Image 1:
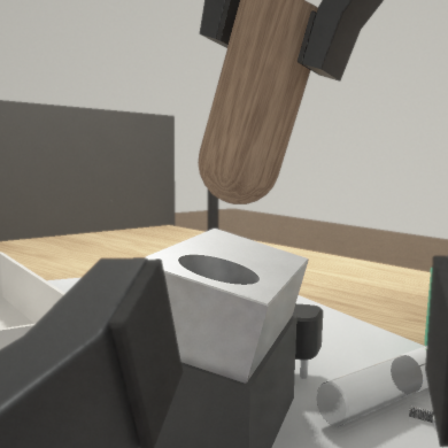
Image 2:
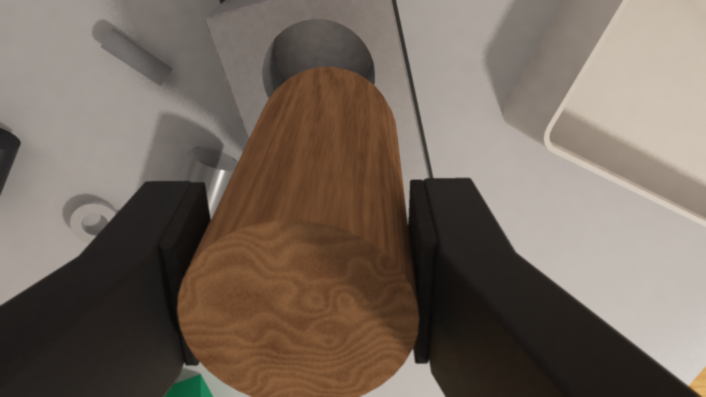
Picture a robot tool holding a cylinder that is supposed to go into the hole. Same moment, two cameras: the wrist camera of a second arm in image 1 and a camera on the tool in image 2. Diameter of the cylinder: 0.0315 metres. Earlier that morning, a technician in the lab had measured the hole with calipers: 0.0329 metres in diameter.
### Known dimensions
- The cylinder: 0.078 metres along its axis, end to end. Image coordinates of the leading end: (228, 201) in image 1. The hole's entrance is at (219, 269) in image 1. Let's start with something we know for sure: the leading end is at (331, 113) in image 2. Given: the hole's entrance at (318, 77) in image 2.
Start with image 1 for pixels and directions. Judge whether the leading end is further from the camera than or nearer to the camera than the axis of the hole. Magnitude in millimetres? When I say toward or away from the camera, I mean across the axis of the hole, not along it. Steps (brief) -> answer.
Image 1: leading end at (228, 201), hole at (219, 269)
Image 2: leading end at (331, 113), hole at (318, 77)
Let g be the gap along the axis, d the offset away from image 1's camera, and s the offset to the right in image 1
s ≈ -3.2 mm
In image 1 it looks 26.7 mm out along the axis: 0.96 g + 0.28 d = 26.7
In image 2 it looks 4.9 mm across the axis (right is positive): 0.66 d - 0.75 s = 4.9
Solving: g = 26.7 mm, d = 3.8 mm
=> 3.8 mm further
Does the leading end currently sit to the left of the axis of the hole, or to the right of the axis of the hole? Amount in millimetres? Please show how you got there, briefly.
Leading end at (228, 201), hole at (219, 269)
Gap along the axis ≈ 26.7 mm
Pushed straight in, it lands at (212, 264)
Its miss has a component of 8.1 px to the left
Scale that way ≈ 2.53 px/mm
Offset = 8.1 / 2.53 = 3.2 mm
=> 3.2 mm left
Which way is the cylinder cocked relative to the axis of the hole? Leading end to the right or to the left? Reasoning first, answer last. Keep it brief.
Leading end at (228, 201)
50 mm back along its center line: (264, 75)
If it were straight, that would be at (261, 74)
The difference has a component of 3.8 px to the right
At about 2.72 px/mm, that's 3.8 / 2.72 = 1.4 mm
Its rear end leans asin(1.4 / 50) = 2° that way, so its leading end points to the left
=> left
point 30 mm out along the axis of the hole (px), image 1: (238, 197)
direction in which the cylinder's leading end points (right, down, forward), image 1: [-0.32, 0.92, 0.22]
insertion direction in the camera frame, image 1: [-0.29, 0.93, 0.23]
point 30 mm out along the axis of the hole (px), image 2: (312, 111)
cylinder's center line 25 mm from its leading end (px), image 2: (325, 155)
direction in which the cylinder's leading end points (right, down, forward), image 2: [0.02, -0.49, 0.87]
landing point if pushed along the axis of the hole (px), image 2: (334, 83)
